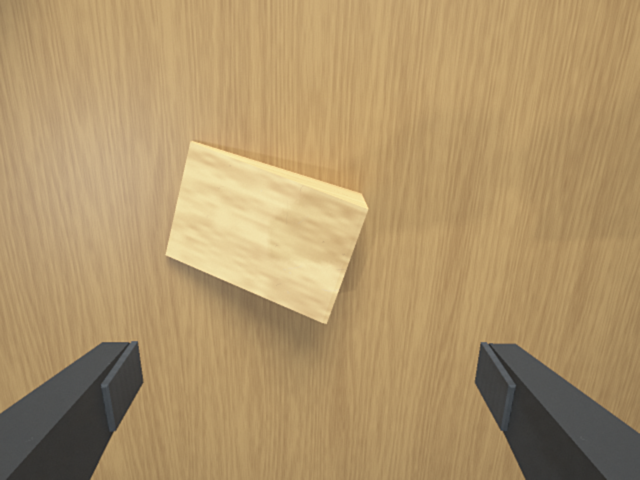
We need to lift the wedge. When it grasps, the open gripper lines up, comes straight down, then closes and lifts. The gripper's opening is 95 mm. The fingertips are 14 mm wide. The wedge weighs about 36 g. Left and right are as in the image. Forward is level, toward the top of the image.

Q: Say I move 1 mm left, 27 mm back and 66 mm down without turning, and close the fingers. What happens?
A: A finger catches its edge, and pushes it aside.
